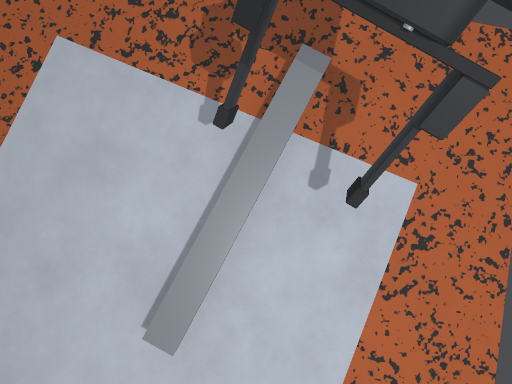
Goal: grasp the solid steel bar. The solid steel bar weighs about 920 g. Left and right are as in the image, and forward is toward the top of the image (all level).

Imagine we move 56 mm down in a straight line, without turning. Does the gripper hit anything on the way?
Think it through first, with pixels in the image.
Path of the gripper's tip: (286, 160) to (279, 172)
Height above the table: 45 mm to -11 mm
After 38 mm, a finger hits the table at (334, 194).
Answer: Yes.
